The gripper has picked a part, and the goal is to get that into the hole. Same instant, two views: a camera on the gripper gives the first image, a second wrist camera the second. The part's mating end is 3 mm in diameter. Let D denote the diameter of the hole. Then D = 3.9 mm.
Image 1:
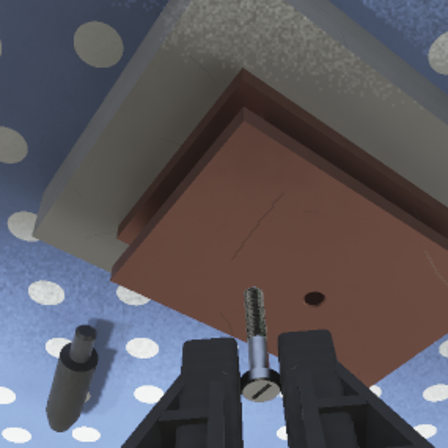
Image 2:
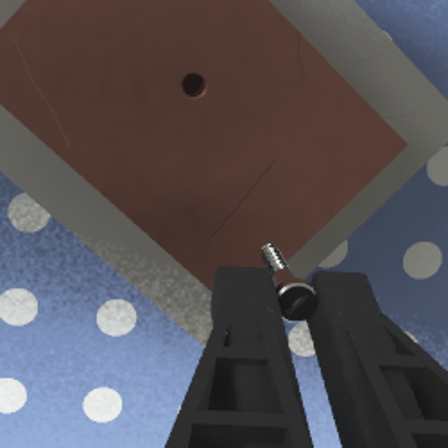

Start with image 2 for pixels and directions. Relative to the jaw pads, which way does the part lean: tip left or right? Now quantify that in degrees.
0°
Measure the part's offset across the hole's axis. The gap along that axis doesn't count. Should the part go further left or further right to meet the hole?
left
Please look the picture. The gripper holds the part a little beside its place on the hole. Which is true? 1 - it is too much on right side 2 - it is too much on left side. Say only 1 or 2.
1
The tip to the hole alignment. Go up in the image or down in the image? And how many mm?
Up, 22.8 mm
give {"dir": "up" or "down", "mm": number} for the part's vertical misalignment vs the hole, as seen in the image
{"dir": "down", "mm": 22.8}
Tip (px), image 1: (253, 293)
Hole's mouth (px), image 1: (314, 299)
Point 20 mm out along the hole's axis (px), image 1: (323, 382)
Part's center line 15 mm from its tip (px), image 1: (259, 370)
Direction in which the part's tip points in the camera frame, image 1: [-0.07, -0.75, 0.65]
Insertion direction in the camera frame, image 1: [-0.04, -0.76, 0.65]
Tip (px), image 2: (269, 252)
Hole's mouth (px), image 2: (193, 85)
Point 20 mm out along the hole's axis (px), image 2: (213, 108)
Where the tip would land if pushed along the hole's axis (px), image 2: (245, 214)
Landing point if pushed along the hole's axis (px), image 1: (250, 215)
